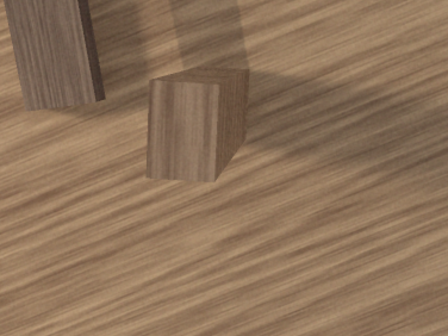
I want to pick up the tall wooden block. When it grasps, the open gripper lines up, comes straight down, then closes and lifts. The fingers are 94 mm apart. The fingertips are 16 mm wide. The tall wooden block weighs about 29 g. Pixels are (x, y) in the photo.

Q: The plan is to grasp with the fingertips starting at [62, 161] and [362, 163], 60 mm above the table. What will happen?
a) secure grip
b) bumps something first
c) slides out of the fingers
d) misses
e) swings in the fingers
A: a
